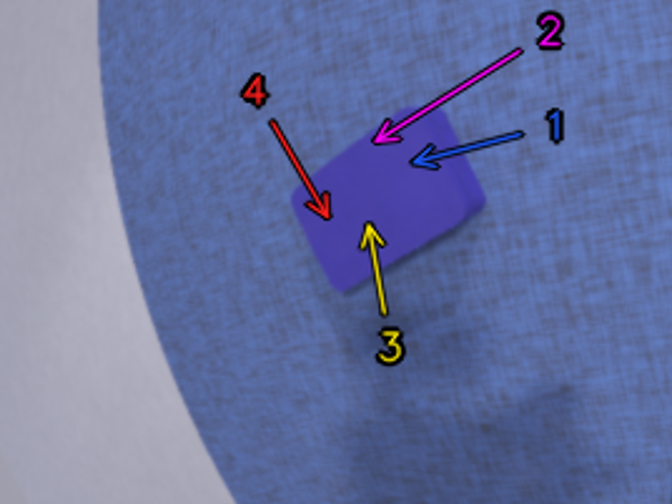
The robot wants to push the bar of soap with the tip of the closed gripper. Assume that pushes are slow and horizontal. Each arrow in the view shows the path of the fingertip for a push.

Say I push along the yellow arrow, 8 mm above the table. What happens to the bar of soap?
It slides, and turns clockwise by about 25° (seen from above).

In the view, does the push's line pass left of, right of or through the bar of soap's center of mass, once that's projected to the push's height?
Left of it

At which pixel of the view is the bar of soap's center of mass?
(383, 199)

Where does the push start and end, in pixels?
From (384, 313) to (368, 226)
